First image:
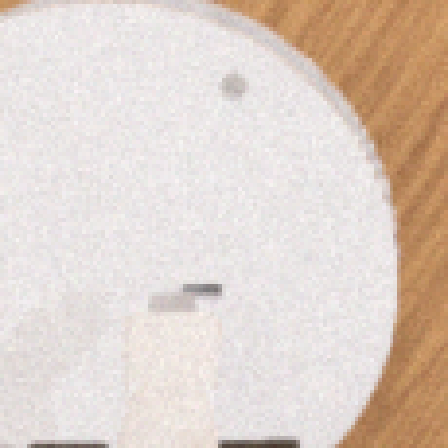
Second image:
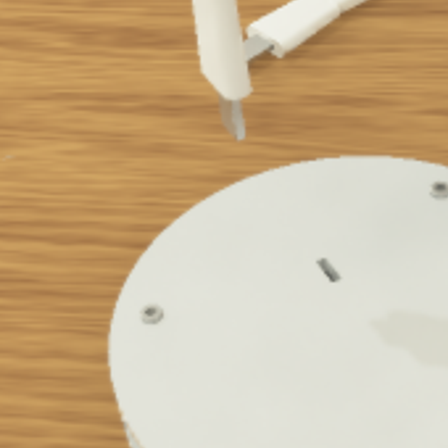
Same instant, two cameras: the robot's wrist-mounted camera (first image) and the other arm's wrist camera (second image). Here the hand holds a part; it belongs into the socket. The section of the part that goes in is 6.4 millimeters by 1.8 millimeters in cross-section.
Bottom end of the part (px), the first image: (172, 298)
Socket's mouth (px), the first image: (202, 291)
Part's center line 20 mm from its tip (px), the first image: (170, 359)
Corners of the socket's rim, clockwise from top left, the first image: (181, 284), (222, 284), (223, 297), (182, 297)
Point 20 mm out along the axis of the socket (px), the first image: (187, 339)
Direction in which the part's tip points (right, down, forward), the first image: [0.02, -0.29, 0.96]
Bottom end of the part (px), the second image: (234, 131)
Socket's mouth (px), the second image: (328, 270)
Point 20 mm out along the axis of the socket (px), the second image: (323, 195)
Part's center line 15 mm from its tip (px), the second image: (222, 54)
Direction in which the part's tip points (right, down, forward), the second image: [0.11, 0.74, 0.66]
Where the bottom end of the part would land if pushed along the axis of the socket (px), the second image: (255, 295)
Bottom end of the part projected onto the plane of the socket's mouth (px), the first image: (206, 203)
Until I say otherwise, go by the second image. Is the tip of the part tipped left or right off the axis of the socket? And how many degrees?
2° right
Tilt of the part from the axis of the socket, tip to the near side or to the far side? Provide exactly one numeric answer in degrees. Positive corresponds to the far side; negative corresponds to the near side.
-7
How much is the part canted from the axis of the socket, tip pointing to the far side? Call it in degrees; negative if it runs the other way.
-7
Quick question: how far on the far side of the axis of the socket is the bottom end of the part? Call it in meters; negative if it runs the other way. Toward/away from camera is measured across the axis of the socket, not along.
-0.0047
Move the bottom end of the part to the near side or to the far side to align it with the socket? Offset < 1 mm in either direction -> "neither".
Far side
